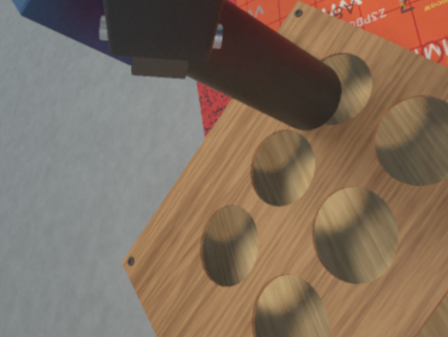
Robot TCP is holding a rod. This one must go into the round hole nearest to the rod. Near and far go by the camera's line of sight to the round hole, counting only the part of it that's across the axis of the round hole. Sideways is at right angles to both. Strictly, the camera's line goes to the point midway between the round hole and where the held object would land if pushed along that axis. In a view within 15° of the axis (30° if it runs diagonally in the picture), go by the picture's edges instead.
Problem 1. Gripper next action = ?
Tilt the rod's back end 2 degrees up in the image, pivoting on its tip. Shift the rod 8.3 mm up in the image. Then push it straight in.
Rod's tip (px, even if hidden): (312, 97)
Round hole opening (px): (335, 87)
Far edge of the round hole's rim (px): (309, 71)
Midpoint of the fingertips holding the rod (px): (163, 16)
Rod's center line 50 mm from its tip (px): (227, 49)
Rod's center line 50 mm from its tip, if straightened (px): (230, 44)
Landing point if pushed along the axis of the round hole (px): (323, 104)
